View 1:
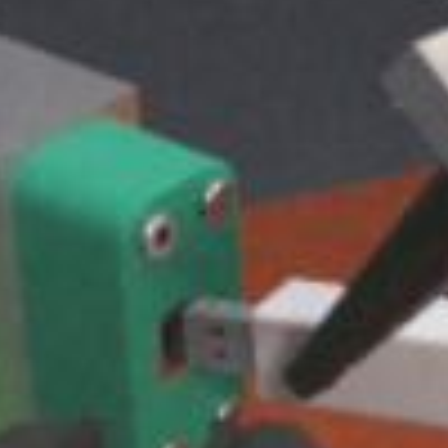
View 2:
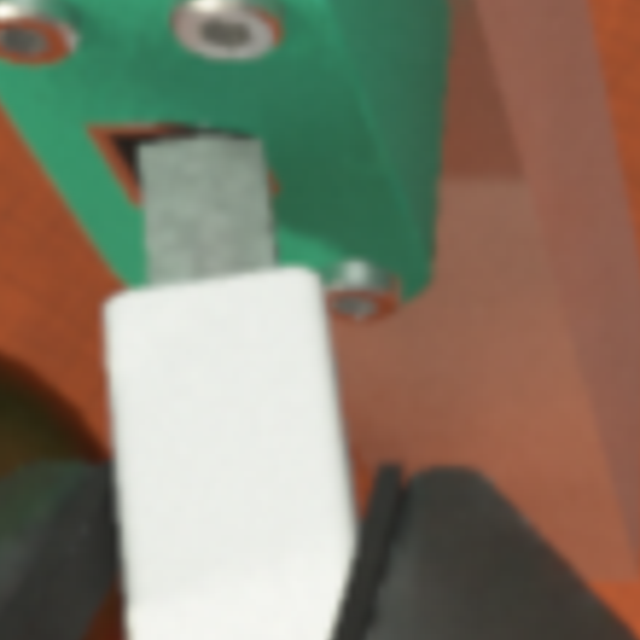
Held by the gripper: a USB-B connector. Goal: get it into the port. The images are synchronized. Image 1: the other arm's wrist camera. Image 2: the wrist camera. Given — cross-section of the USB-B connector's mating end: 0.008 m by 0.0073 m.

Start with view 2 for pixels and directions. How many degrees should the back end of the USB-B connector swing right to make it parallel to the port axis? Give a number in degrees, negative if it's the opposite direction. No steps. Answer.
-10
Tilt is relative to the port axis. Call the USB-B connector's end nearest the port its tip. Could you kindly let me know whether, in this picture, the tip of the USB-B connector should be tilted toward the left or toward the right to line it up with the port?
The tip should be tilted toward the right.
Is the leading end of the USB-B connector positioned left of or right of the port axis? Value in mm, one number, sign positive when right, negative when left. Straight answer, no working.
1.3
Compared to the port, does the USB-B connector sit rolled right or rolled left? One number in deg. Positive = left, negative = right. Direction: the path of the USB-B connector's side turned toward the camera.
-6
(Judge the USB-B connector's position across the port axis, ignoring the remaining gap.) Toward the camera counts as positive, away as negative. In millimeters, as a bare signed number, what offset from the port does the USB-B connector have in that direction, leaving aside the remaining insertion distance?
1.6
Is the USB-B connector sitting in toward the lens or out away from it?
in
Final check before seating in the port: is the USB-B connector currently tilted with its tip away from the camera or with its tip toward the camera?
It is tilted with its tip 11° away from the camera.
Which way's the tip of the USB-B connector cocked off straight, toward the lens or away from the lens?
Away
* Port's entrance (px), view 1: (182, 337)
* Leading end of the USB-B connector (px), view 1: (197, 327)
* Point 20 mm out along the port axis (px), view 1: (294, 389)
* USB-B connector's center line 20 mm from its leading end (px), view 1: (327, 346)
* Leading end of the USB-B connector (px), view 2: (207, 173)
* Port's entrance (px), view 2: (187, 165)
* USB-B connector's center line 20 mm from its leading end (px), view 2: (236, 454)
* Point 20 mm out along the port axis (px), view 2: (150, 465)
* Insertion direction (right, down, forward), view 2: [0.04, -0.89, 0.46]
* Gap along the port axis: 1.3 mm
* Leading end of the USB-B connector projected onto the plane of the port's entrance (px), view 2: (210, 155)
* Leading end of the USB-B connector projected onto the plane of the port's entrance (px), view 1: (190, 324)
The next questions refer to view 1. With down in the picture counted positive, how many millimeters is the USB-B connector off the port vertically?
-2.0 mm
